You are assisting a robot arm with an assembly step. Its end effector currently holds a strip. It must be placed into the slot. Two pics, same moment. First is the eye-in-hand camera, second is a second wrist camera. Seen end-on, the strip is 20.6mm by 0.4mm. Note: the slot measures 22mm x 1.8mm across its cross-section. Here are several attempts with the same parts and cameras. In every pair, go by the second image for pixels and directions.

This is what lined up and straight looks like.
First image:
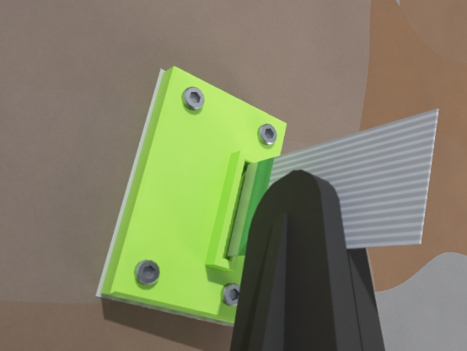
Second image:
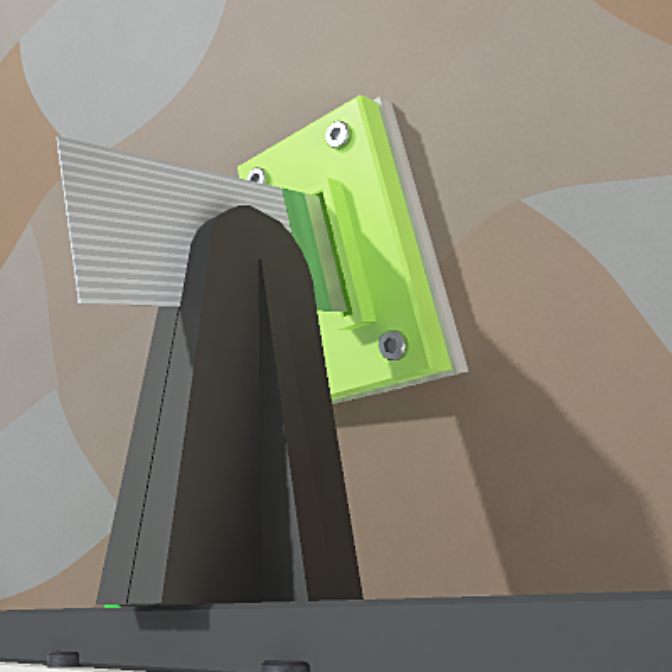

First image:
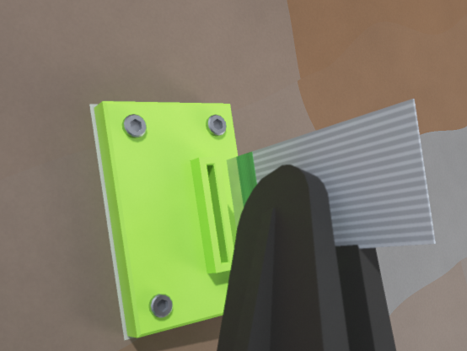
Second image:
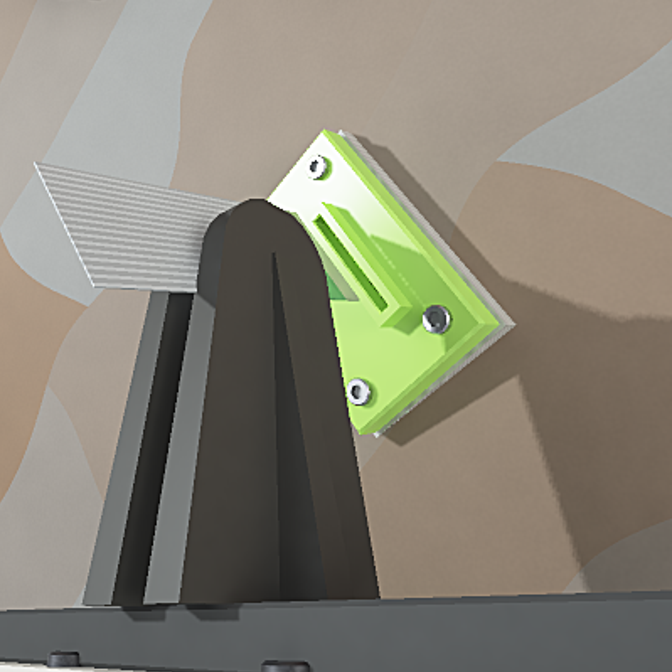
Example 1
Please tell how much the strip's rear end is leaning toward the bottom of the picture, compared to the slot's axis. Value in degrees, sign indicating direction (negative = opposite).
+1
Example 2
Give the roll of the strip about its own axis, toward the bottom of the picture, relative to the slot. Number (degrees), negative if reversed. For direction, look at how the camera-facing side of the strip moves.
0

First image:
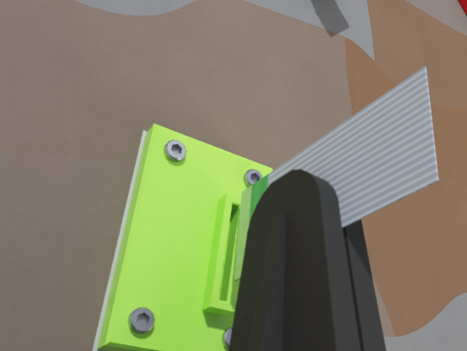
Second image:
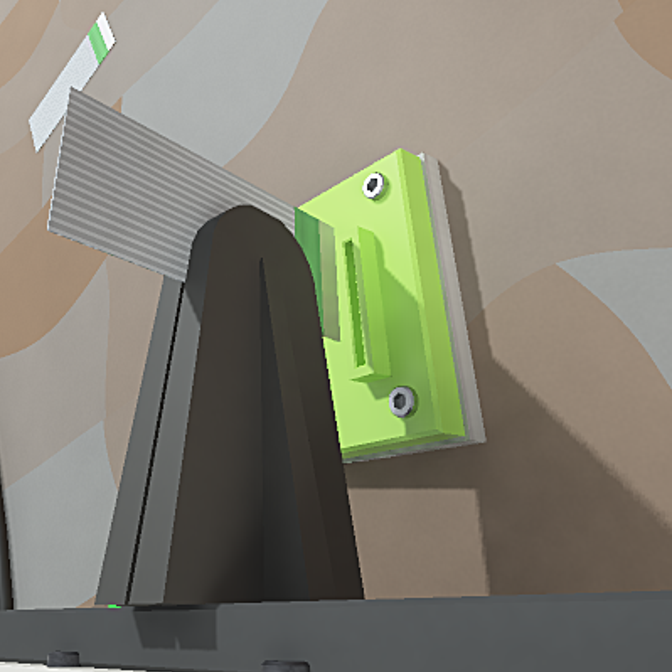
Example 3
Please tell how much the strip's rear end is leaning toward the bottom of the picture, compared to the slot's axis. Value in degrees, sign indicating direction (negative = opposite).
-6
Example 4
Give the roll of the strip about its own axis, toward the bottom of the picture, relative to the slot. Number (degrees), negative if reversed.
-1

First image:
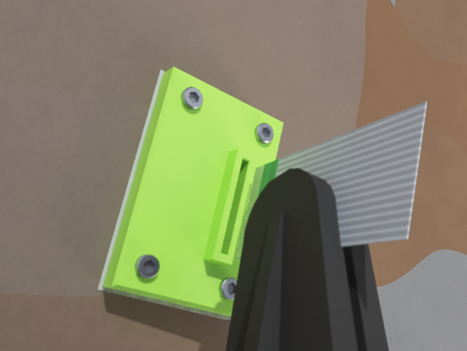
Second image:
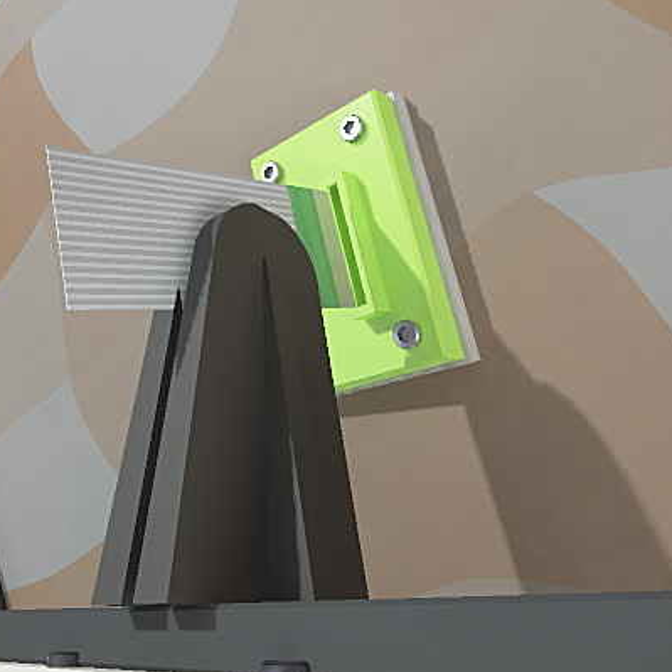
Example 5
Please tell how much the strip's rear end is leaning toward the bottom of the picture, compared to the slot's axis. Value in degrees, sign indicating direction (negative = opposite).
+2
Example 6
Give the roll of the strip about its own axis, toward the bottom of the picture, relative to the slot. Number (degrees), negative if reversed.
0
